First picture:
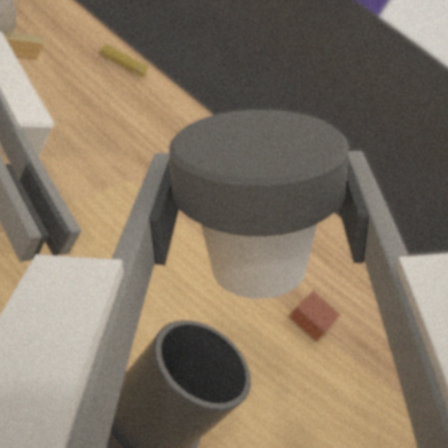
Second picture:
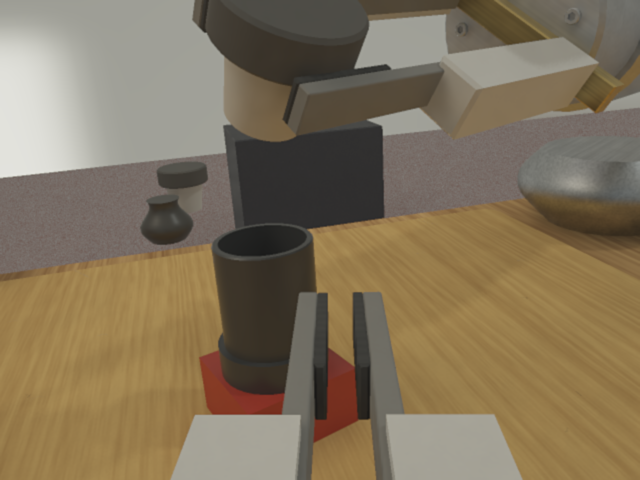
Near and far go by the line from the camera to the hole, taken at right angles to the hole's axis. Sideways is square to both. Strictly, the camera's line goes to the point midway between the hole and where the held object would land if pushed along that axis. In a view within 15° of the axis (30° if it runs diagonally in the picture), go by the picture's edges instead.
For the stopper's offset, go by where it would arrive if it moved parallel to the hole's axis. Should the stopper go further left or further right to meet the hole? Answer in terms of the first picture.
right
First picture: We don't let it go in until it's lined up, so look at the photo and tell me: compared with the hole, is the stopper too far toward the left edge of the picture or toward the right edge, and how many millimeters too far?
Toward the left edge, 5.4 mm
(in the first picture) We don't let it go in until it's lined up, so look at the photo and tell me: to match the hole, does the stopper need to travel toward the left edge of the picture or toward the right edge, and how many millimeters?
Toward the right edge, 5.4 mm
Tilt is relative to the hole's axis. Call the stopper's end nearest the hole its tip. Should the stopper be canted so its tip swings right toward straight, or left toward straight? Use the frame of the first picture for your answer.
Left
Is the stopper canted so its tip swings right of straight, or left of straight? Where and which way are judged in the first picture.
Right
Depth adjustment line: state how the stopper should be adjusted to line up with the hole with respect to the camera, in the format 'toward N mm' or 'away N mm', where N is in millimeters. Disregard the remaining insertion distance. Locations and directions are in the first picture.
away 3.0 mm
